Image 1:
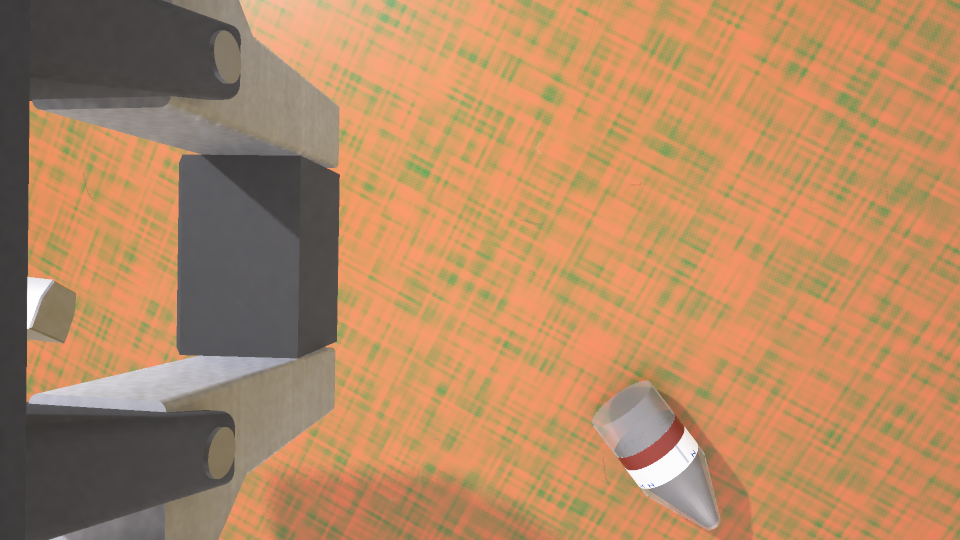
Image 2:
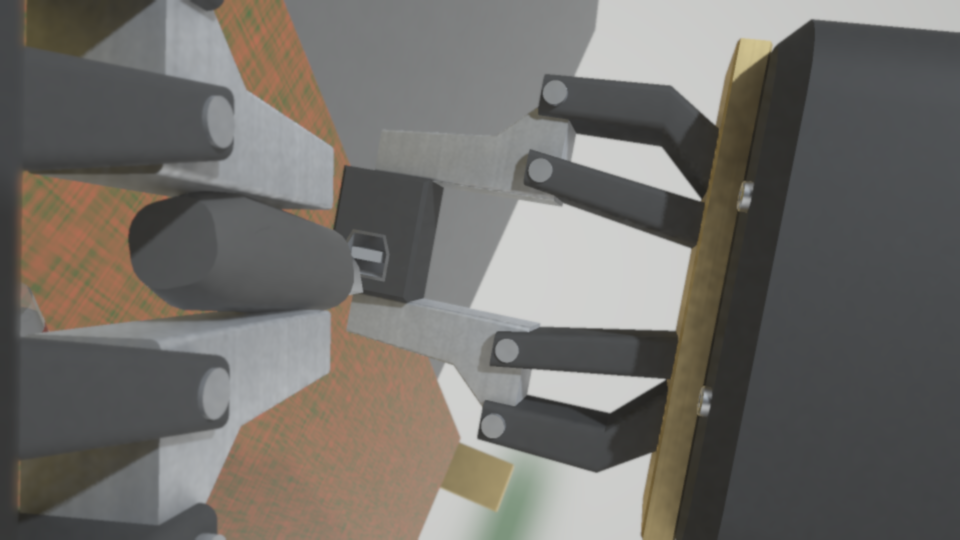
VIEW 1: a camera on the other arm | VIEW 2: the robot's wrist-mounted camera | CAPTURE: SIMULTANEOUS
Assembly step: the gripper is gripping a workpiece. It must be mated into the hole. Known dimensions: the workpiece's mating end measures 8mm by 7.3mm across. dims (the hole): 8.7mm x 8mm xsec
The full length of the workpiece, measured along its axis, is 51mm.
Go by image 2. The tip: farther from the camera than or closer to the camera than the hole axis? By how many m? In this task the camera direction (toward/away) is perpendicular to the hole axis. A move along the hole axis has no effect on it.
0.0016 m closer
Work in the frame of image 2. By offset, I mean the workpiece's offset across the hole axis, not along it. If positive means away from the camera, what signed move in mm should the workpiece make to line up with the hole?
+1.6 mm
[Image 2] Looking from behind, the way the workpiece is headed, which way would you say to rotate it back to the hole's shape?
Clockwise.
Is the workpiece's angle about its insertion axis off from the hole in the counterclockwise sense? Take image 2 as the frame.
Yes.
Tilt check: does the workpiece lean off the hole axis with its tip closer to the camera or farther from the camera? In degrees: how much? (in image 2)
1° farther
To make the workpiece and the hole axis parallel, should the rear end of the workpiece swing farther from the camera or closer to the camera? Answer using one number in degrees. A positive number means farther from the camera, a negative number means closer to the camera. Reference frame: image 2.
+1
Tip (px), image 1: (57, 311)
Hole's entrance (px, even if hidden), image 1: (210, 288)
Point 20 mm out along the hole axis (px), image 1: (73, 285)
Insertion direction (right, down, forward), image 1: [1.00, 0.02, -0.06]
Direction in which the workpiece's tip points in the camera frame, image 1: [0.99, 0.11, -0.06]
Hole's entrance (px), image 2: (365, 254)
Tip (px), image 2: (337, 275)
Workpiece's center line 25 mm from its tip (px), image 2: (278, 263)
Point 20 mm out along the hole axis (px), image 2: (330, 253)
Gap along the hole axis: 0.0207 m
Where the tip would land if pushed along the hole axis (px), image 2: (372, 273)
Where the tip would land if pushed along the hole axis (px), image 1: (202, 314)
